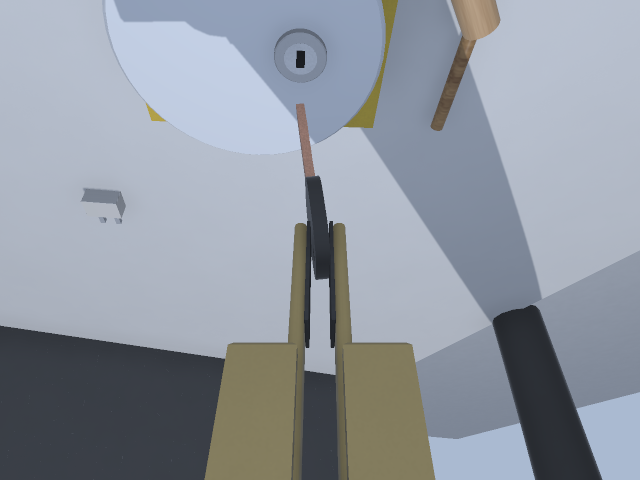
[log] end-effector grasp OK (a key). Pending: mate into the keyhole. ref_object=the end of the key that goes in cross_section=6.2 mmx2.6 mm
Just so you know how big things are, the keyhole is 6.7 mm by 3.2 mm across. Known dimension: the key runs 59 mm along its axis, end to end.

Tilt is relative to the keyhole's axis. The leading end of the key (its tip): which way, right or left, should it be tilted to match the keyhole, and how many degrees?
Right, 6°
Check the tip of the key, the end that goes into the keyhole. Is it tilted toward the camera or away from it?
Toward the camera
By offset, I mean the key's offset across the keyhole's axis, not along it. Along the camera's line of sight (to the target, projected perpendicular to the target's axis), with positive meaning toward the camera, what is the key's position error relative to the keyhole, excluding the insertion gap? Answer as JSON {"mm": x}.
{"mm": 0.8}
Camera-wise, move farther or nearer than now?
Farther
